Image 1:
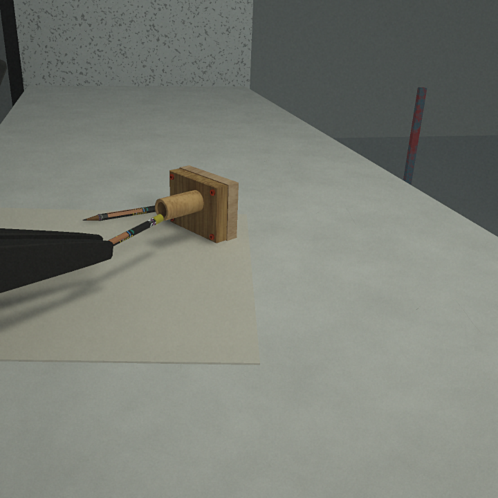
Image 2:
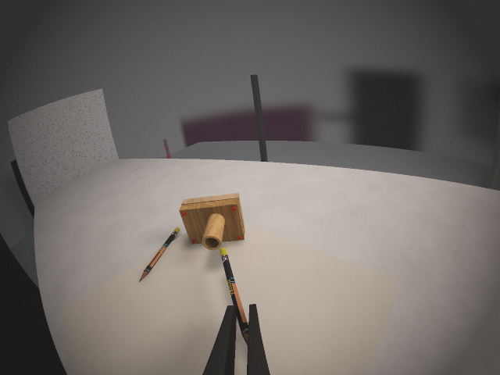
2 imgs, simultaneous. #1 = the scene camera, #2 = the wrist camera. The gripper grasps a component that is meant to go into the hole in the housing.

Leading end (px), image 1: [161, 217]
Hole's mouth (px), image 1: [161, 209]
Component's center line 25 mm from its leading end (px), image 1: [142, 226]
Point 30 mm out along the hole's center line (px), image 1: [133, 216]
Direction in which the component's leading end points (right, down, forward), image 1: [0.52, -0.37, 0.77]
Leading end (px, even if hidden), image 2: [222, 249]
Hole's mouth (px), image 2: [211, 243]
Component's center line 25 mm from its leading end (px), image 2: [227, 267]
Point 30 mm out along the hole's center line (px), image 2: [207, 263]
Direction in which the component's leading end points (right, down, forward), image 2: [-0.26, -0.44, 0.86]
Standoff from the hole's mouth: 9.5 mm
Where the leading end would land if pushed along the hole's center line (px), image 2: [223, 243]
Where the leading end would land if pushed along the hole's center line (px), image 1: [169, 215]
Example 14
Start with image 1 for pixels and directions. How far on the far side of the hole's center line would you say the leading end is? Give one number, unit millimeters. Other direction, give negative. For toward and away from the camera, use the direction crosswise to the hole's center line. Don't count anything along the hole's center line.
-11.1
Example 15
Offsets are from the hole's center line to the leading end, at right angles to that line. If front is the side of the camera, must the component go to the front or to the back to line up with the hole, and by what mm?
To the back, 11.1 mm.
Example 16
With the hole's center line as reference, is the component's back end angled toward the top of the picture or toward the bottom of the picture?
Down
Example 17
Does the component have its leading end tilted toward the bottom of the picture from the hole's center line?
No
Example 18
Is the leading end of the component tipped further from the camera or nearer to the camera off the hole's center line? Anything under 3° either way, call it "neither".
Further
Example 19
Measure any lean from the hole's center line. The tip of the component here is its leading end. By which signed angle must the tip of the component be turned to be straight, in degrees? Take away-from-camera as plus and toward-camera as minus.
-12°
